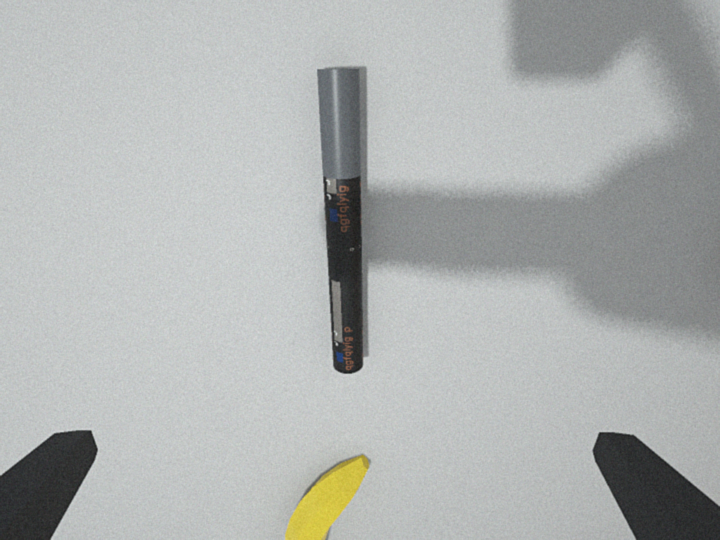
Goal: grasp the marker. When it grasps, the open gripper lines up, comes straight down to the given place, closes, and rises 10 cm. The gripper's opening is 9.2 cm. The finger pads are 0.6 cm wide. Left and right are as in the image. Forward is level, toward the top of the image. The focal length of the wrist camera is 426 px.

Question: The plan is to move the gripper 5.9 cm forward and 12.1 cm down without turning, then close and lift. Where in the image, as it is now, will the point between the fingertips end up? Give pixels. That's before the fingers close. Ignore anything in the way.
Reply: [349, 69]

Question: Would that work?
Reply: Yes.

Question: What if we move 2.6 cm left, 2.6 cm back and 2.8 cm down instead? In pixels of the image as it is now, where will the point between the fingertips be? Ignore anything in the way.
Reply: [252, 427]

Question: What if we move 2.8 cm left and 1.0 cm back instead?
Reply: [202, 479]

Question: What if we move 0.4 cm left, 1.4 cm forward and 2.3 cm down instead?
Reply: [329, 308]

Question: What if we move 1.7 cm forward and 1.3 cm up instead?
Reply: [346, 428]

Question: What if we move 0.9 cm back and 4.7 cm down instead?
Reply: [350, 332]

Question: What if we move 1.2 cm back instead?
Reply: [349, 482]

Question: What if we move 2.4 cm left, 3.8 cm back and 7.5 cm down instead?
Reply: [288, 355]
